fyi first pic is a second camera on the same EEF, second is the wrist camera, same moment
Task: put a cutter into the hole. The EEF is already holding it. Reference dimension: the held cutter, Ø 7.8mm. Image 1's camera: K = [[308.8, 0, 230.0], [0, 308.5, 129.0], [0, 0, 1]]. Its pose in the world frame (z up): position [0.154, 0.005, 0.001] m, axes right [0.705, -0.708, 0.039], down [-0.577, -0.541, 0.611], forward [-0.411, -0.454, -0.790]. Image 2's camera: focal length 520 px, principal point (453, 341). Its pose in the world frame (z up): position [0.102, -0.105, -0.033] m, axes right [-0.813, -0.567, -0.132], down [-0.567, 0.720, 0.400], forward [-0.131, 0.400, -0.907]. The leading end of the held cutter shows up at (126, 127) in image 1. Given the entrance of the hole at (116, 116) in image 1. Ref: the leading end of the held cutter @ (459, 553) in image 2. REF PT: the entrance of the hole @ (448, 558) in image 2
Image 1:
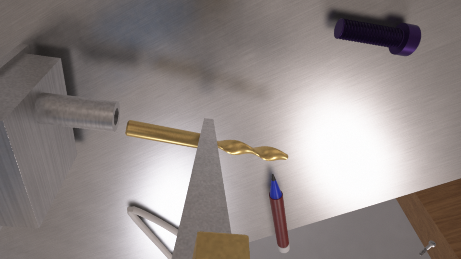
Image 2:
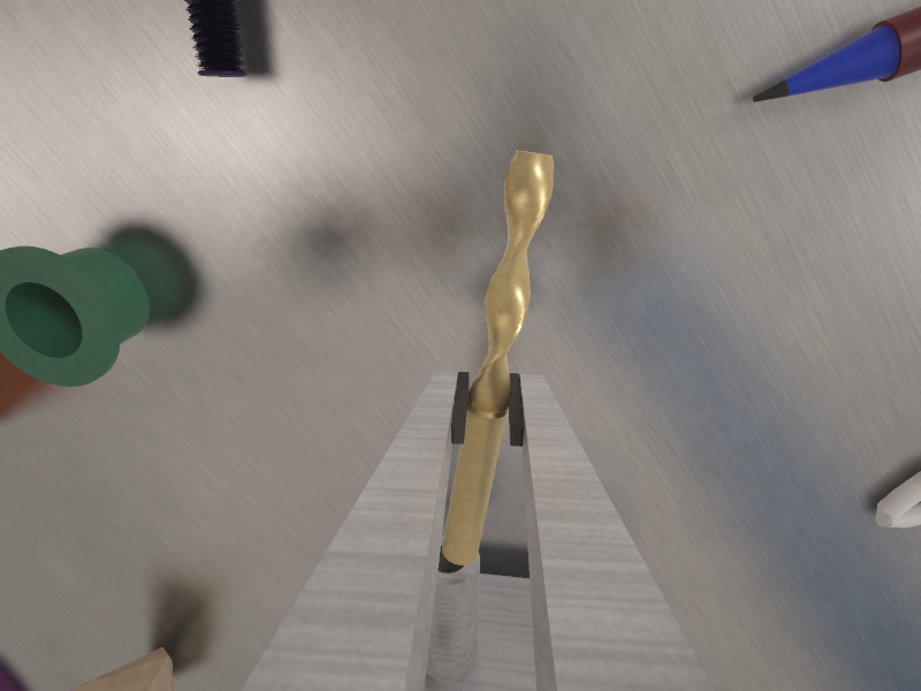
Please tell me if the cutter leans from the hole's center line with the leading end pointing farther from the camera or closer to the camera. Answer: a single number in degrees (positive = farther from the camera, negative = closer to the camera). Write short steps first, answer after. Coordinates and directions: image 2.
If it were straight, the cutter would be seen about 44° from end-on
It's seen about 46° from end-on
Its tail end leans 46 - 44 = 2° farther from the camera, so its leading end points closer to the camera
So: -2
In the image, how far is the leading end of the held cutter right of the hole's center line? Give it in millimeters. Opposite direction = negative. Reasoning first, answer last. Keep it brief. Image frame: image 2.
Leading end at (459, 553), hole at (448, 558)
Gap along the axis ≈ 5.5 mm
Pushed straight in, it lands at (459, 572)
Its miss has a component of 11.0 px right
Scale that way ≈ 4.42 px/mm
Offset = 11.0 / 4.42 = 2.5 mm
So: 2.5
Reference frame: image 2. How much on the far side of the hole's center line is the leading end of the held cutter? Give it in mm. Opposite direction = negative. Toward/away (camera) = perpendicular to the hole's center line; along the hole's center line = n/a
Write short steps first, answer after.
Image 2: leading end at (459, 553), hole at (448, 558)
Image 1: leading end at (126, 127), hole at (116, 116)
Let g be the gap along the axis, d the offset away from image 2's camera, and s the offset to the right in image 2
s ≈ 2.5 mm
In image 2 it looks 0.9 mm out along the axis: 0.69 g + 0.72 d - 0.01 s = 0.9
In image 1 it looks 5.1 mm out along the axis: 0.98 g + 0.15 d + 0.15 s = 5.1
Solving: g = 5.4 mm, d = -3.9 mm
So: -3.9
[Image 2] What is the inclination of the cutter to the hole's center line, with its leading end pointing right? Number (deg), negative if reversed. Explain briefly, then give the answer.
Leading end at (459, 553)
50 mm back along its center line: (498, 344)
If it were straight, that would be at (459, 344)
The difference has a component of 39.5 px right
At about 5.52 px/mm, that's 39.5 / 5.52 = 7.2 mm
Its tail end leans asin(7.2 / 50) = 8° that way, so its leading end points left
So: -8
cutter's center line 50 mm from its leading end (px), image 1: (227, 146)
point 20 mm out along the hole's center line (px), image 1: (159, 121)
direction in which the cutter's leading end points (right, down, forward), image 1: [-0.95, -0.19, -0.25]
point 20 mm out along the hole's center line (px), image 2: (447, 488)
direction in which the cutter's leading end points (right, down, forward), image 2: [-0.14, 0.92, 0.37]
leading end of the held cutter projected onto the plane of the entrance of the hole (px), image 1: (114, 126)
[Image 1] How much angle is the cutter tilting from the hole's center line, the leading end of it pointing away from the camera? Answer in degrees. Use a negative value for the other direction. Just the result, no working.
-7
